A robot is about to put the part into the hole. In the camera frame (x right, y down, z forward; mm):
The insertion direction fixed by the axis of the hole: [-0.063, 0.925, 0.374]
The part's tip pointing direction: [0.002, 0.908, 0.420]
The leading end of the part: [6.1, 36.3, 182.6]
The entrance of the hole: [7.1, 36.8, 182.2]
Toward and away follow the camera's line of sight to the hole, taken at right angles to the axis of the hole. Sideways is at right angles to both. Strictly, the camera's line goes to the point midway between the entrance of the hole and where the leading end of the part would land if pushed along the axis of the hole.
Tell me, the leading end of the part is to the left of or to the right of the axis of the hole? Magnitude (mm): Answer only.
left, 1.1 mm
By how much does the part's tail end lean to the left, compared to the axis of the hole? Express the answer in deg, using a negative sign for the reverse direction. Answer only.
4
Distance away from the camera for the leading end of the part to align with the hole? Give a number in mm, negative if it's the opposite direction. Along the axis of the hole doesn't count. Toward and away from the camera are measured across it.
-0.4
